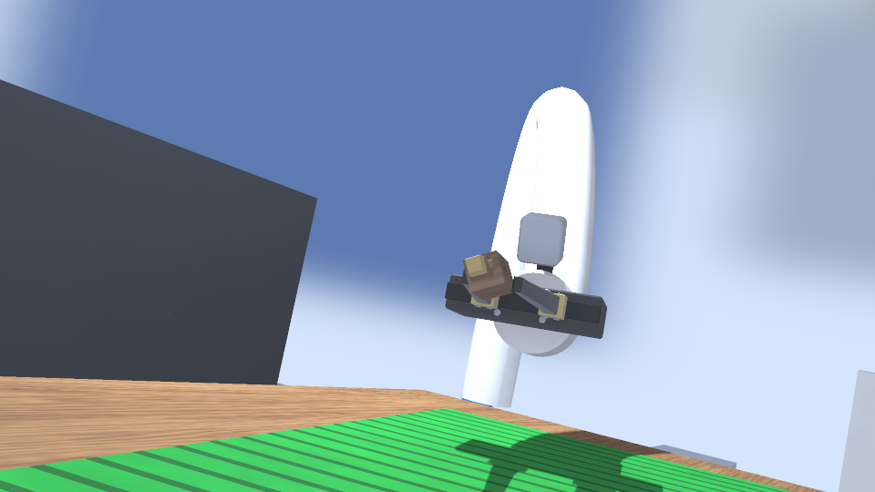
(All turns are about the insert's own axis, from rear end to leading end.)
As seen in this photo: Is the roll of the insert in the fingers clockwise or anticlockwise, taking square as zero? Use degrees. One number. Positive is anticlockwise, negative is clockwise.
24

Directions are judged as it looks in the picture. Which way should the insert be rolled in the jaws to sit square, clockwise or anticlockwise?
clockwise

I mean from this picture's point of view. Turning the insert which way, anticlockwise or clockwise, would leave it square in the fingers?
clockwise
